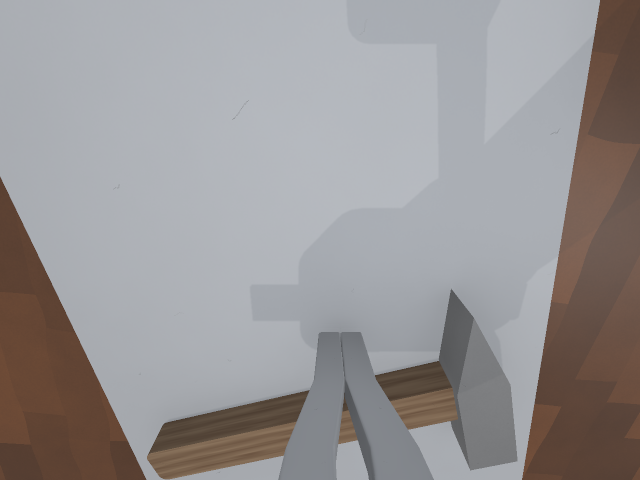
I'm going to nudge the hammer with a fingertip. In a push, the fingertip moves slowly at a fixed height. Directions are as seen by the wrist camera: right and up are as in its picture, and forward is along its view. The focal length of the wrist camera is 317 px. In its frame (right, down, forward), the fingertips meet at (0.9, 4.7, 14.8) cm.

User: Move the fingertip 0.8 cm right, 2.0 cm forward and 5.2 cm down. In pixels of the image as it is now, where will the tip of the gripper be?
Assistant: (352, 427)

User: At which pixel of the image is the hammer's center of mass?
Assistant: (455, 396)

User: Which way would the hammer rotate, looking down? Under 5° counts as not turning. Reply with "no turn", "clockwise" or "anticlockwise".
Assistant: anticlockwise
